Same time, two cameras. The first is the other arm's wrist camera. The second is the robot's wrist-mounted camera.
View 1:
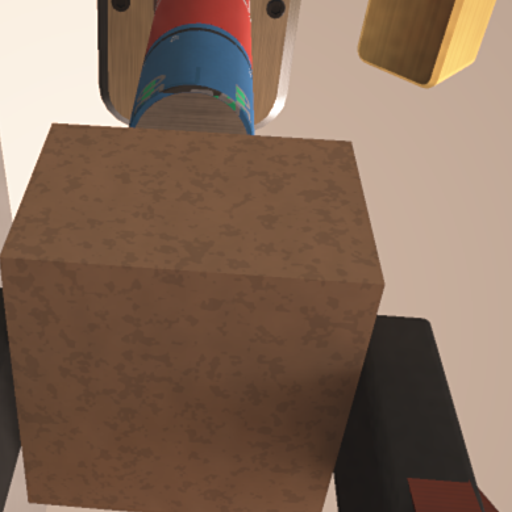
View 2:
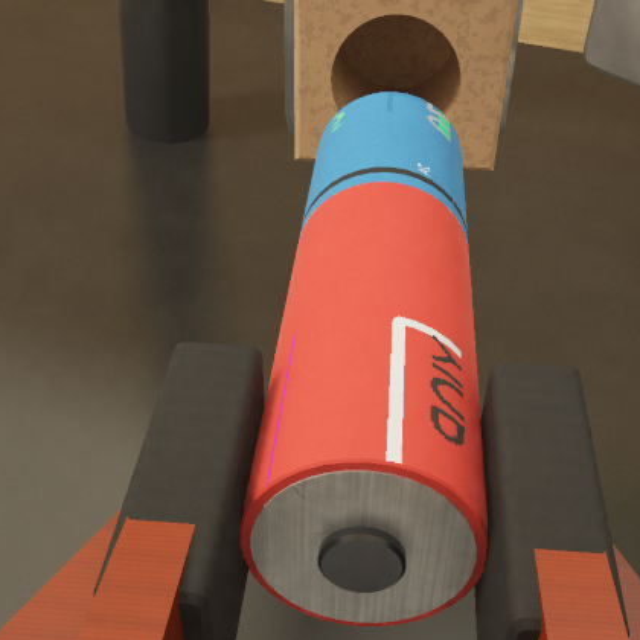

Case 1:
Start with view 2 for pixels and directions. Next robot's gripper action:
It's lined up and straight, so slide it straight in.
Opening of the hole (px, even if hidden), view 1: (178, 258)
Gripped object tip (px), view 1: (189, 147)
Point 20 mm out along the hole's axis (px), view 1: (186, 172)
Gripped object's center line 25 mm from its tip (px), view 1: (196, 76)
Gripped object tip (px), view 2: (389, 161)
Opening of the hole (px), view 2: (395, 81)
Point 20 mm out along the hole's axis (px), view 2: (391, 137)
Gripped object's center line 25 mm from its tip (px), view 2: (382, 265)
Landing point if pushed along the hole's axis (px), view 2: (394, 81)
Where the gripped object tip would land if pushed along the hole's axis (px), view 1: (179, 259)
